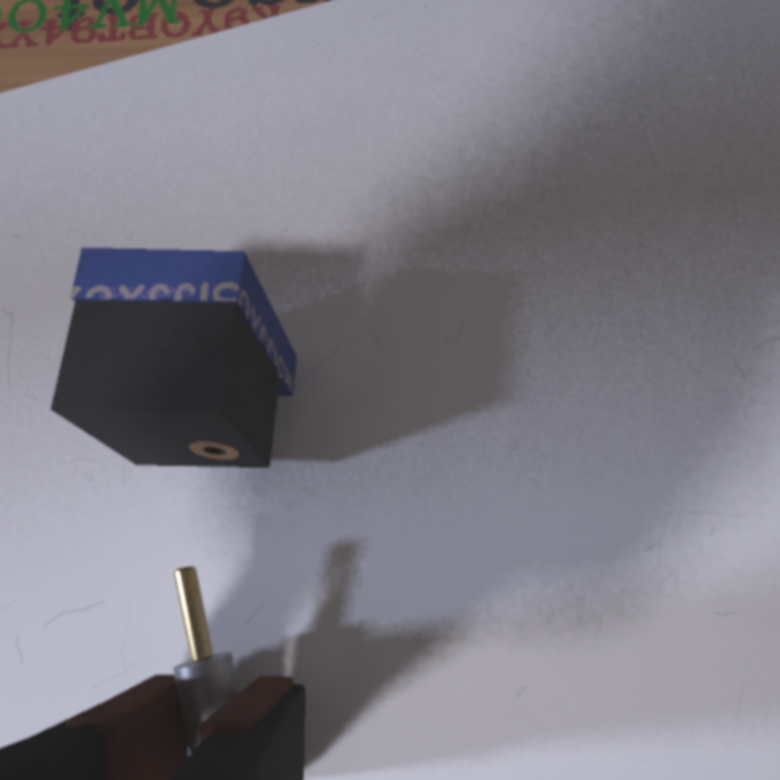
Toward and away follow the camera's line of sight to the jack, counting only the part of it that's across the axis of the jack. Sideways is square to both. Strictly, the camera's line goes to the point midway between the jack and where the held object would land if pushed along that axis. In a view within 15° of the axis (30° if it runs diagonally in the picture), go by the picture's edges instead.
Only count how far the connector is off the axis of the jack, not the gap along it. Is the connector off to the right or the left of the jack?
It's off to the left.

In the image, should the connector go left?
No

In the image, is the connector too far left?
Yes

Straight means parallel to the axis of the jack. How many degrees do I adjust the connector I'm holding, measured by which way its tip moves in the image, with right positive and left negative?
18°

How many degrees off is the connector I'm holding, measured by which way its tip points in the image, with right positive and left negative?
-18°

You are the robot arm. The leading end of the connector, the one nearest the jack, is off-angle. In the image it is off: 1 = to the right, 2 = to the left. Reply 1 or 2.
2

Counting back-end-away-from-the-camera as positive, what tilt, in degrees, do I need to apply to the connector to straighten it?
-8 degrees

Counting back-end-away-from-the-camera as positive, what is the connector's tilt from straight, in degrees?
8 degrees
